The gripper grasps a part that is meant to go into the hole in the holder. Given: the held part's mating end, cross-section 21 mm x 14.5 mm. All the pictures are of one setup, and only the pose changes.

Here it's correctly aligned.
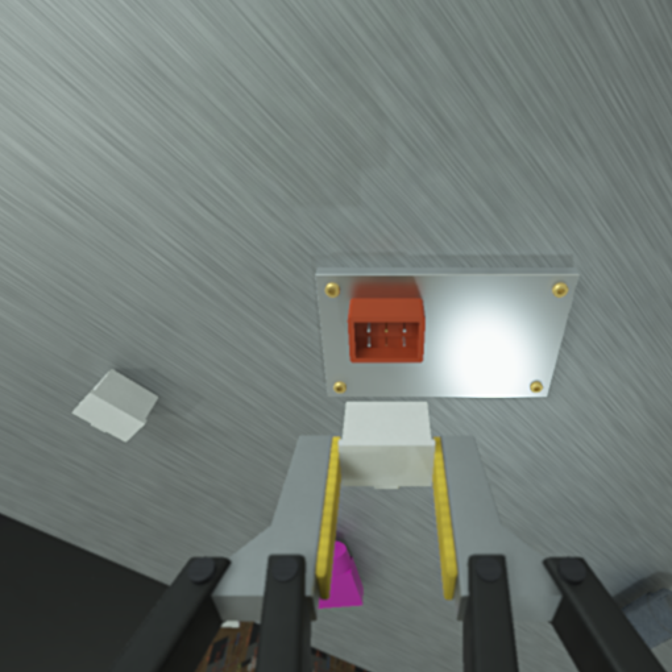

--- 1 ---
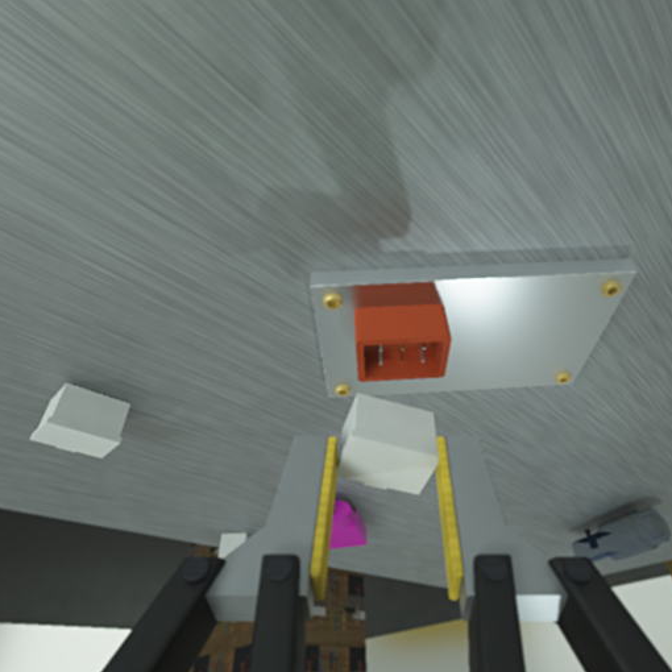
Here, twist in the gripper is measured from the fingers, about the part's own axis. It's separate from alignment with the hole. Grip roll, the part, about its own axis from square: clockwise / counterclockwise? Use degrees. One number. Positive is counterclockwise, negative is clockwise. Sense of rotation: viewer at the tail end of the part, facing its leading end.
-19
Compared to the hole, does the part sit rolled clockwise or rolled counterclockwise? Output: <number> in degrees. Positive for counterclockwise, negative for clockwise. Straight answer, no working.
-19
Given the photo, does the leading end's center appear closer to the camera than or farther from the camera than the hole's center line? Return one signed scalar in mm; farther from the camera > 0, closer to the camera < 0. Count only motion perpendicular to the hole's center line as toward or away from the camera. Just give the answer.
+6.6
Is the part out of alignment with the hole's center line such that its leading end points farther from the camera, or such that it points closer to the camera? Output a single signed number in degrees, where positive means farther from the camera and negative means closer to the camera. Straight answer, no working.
+16
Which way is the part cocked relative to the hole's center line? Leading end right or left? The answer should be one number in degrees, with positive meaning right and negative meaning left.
+3

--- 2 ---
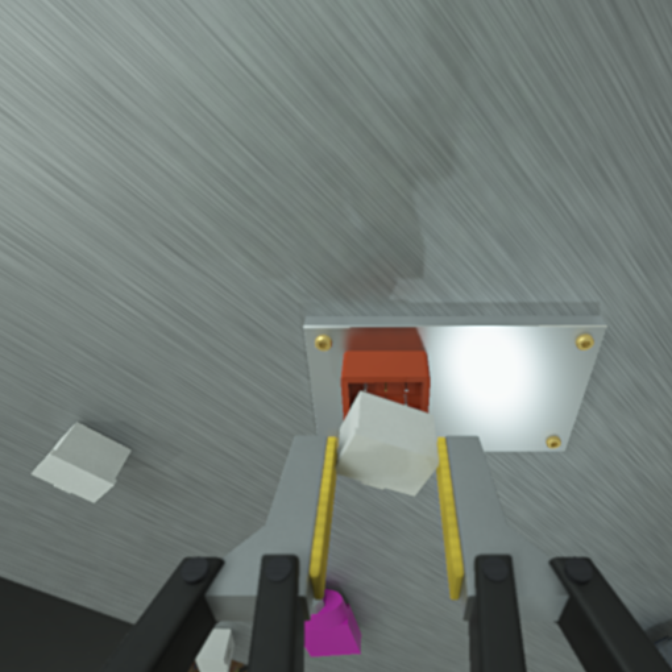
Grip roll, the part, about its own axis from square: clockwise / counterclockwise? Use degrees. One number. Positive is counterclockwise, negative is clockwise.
-24
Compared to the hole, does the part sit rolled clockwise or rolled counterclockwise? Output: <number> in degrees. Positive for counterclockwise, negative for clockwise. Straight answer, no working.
-24
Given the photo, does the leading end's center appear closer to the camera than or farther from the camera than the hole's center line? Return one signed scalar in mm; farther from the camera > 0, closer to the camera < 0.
-3.3
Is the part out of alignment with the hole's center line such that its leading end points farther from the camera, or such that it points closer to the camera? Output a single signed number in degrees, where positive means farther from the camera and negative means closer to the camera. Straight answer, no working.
+1
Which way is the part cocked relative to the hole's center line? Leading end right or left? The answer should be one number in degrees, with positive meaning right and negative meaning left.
0

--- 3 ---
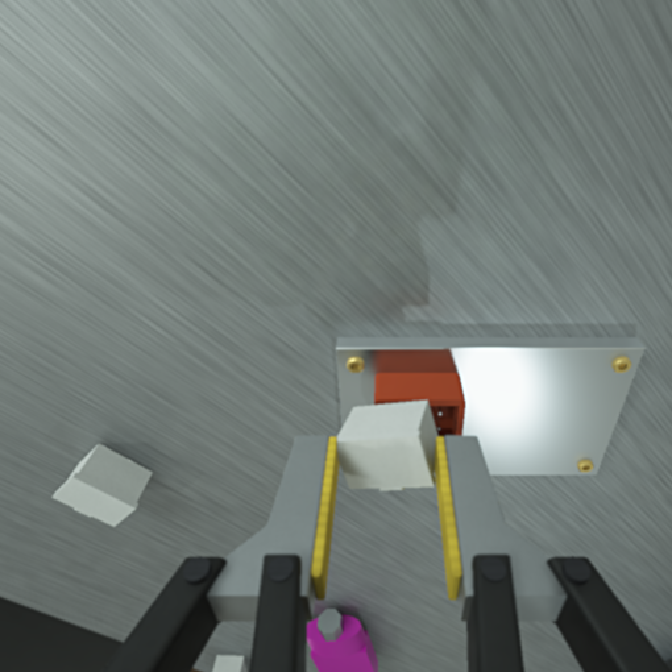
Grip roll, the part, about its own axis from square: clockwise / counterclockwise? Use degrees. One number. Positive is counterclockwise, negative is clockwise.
+17
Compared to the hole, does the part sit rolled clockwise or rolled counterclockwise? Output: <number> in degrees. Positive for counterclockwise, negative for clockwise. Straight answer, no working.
+18
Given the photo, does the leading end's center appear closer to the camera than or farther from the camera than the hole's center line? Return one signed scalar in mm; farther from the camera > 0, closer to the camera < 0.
-5.8
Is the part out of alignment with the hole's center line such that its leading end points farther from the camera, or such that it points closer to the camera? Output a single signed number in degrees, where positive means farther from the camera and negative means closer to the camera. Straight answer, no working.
+7
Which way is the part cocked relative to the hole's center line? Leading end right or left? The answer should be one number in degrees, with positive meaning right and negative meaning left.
+15

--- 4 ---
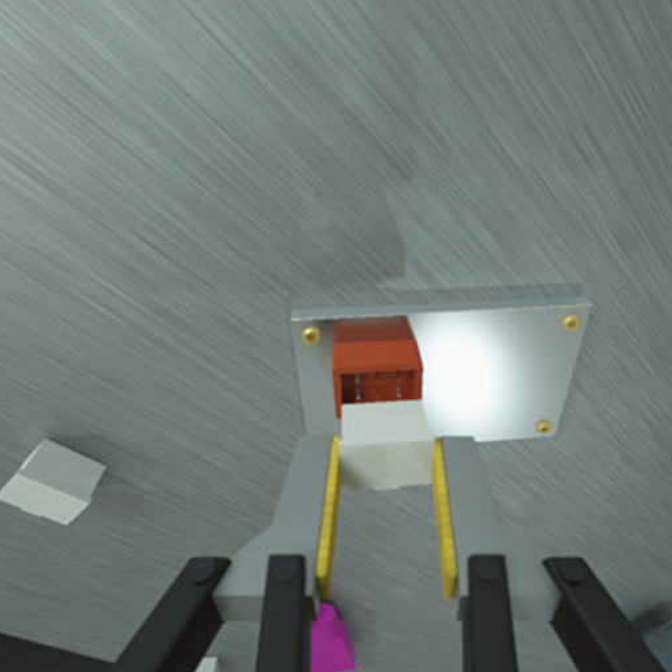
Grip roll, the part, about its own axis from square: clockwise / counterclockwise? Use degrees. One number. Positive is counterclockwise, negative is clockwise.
0
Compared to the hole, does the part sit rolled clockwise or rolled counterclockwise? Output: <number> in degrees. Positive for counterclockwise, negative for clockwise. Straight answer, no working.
0
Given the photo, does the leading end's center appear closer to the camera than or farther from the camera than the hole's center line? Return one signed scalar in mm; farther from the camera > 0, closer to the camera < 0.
+1.9
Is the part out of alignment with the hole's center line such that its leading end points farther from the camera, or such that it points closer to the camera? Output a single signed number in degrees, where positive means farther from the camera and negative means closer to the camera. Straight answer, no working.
+3
